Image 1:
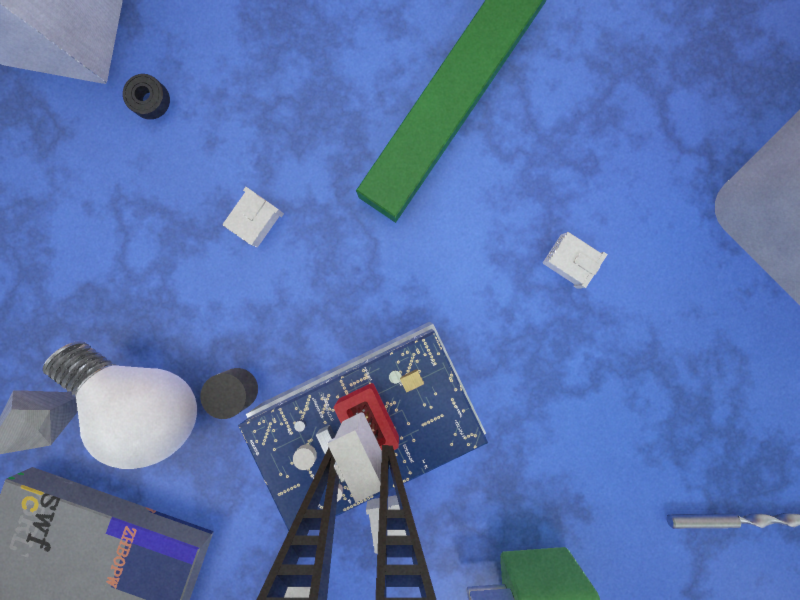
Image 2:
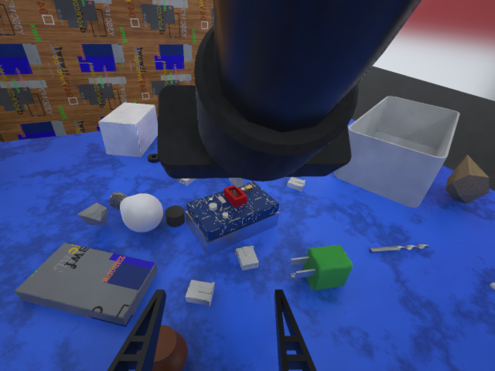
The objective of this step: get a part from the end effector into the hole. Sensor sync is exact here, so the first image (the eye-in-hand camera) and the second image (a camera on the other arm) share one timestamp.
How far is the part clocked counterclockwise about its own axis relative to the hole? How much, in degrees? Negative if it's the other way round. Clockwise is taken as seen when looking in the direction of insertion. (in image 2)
0
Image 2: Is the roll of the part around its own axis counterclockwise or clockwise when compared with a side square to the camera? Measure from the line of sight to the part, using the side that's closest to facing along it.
counterclockwise
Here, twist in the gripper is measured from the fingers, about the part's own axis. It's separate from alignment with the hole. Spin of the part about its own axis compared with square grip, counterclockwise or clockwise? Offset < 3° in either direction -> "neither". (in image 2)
counterclockwise
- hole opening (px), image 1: (366, 426)
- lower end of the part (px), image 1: (362, 439)
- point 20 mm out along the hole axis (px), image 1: (359, 449)
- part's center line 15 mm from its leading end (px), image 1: (357, 459)
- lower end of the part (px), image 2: (236, 182)
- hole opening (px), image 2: (235, 191)
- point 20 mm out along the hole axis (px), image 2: (236, 175)
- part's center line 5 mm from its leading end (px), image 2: (236, 178)
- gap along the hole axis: 11.3 mm
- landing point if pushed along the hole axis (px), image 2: (235, 192)
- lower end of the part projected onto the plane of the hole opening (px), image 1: (366, 427)
